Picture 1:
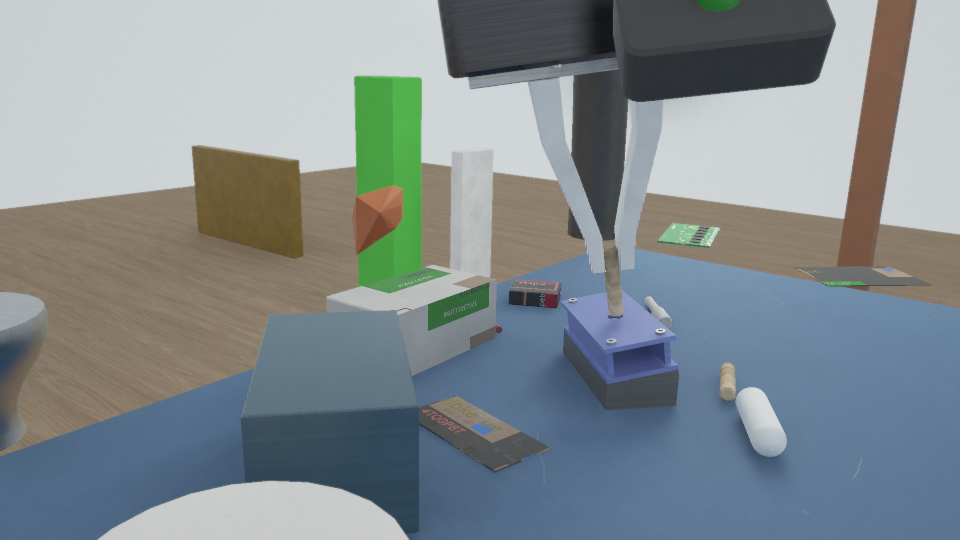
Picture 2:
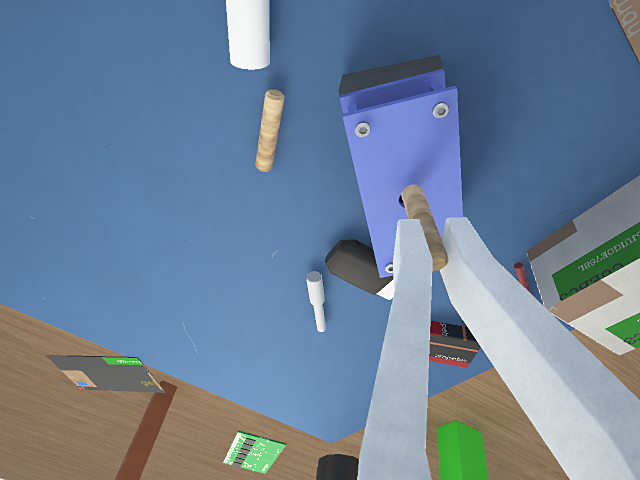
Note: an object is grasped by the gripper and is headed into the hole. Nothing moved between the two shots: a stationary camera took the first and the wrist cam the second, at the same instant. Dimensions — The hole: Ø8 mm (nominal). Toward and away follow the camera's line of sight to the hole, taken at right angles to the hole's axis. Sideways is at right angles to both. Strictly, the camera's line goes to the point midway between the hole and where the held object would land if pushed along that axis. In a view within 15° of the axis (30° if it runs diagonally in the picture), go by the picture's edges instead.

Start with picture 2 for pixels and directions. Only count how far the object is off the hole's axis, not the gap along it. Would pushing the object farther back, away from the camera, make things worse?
No

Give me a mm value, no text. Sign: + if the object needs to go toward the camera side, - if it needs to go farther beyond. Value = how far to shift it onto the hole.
-5

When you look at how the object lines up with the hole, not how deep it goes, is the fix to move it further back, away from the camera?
Yes

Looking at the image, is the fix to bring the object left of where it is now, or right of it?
The fix is to bring it left.

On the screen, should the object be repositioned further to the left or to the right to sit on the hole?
It should be repositioned further to the left.

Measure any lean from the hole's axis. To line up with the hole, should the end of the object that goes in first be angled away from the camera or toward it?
away
